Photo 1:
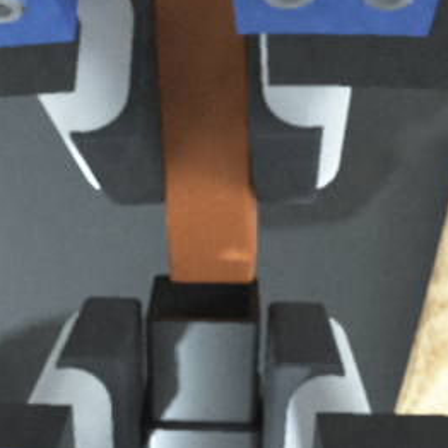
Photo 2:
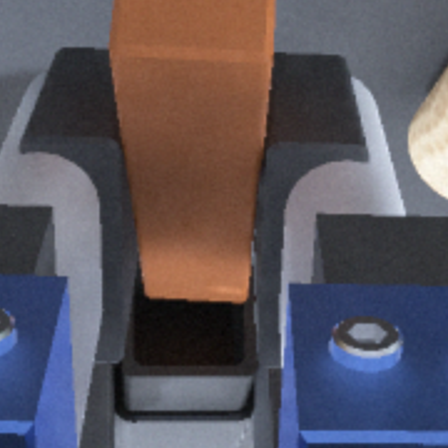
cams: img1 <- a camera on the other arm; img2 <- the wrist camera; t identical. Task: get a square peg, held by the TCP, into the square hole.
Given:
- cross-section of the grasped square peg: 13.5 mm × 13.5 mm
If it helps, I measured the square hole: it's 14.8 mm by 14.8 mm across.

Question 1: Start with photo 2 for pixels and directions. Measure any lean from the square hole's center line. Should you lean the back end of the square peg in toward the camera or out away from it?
away

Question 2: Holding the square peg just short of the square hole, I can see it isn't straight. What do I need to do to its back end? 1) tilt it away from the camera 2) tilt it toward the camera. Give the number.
1

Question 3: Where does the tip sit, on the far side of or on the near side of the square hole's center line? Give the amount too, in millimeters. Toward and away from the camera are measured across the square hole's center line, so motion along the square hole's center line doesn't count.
far side, 7.9 mm

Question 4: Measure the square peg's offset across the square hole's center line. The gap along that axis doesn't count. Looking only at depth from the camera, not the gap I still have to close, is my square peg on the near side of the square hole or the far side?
It's on the far side.

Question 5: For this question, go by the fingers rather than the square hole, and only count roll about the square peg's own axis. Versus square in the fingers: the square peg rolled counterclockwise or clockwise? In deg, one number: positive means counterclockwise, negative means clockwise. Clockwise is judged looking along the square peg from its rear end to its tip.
-2

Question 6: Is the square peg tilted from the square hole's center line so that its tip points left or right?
right

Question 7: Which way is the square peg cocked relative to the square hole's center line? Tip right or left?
right
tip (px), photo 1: (214, 267)
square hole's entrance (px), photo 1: (204, 297)
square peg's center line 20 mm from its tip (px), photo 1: (210, 154)
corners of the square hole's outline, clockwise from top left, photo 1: (162, 277), (249, 279), (251, 319), (155, 316)
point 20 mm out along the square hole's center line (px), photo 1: (207, 179)
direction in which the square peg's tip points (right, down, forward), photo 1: [0.03, 0.85, 0.52]
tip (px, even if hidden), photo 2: (198, 253)
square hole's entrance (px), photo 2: (188, 312)
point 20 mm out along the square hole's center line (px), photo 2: (195, 258)
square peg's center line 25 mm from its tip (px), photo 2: (197, 179)
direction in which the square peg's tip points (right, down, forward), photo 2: [-0.04, 0.38, 0.92]
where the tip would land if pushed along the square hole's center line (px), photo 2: (197, 258)
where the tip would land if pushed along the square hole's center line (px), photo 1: (214, 278)

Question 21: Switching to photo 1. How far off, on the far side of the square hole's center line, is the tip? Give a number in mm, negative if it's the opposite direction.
7.7
